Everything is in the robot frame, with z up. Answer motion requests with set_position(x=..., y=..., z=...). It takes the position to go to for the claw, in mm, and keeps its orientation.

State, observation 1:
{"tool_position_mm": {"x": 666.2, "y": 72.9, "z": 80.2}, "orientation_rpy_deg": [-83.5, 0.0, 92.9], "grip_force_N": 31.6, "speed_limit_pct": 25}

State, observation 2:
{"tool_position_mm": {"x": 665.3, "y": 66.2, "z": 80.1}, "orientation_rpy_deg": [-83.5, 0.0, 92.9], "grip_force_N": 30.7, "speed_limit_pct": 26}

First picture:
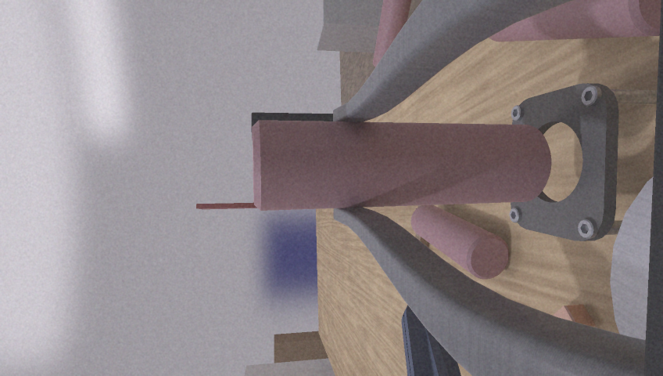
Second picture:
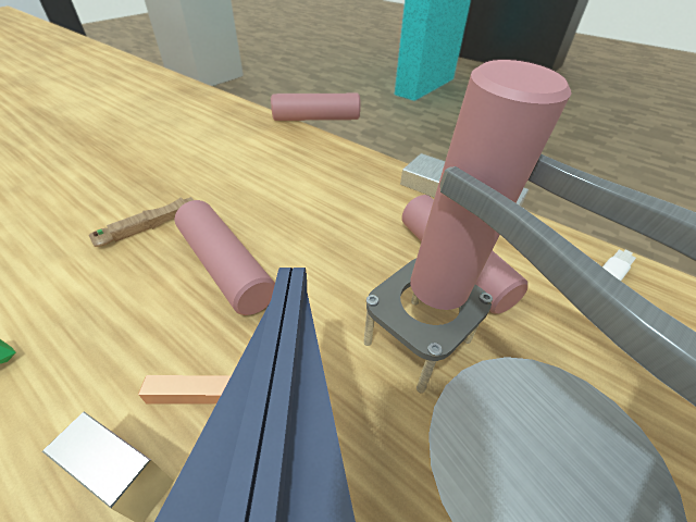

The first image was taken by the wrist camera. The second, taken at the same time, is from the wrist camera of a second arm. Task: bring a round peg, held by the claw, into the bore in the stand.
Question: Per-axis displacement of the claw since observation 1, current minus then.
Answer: {"x": -0.9, "y": -6.7, "z": -0.1}

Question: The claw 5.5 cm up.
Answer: set_position(x=665.3, y=66.2, z=135.1)
